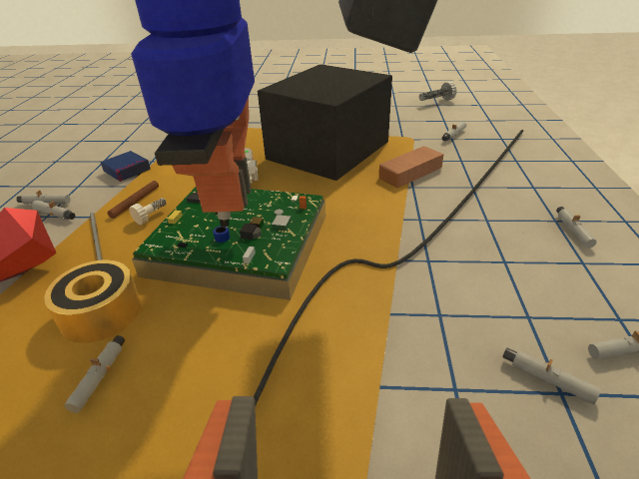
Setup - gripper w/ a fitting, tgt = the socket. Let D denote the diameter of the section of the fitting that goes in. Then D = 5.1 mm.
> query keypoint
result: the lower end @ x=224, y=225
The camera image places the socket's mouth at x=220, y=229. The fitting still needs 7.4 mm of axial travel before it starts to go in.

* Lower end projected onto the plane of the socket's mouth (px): x=226, y=235
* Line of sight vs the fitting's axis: 64°

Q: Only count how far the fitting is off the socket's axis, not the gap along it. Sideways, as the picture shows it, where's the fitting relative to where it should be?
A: Too far right

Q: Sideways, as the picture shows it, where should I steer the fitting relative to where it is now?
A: Further left

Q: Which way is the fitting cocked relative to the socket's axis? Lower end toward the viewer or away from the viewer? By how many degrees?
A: Hard to tell from this view: somewhere between 11° toward and 20° away. A closer look or another angle would help.
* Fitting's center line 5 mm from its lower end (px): x=224, y=216
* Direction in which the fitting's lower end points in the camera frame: [-0.05, 0.88, 0.46]

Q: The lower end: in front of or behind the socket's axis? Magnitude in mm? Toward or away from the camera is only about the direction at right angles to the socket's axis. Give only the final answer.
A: In front, 7.1 mm

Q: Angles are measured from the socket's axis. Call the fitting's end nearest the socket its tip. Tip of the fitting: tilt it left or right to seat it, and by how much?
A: Right by 7°

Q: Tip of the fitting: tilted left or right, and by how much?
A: Left by 7°
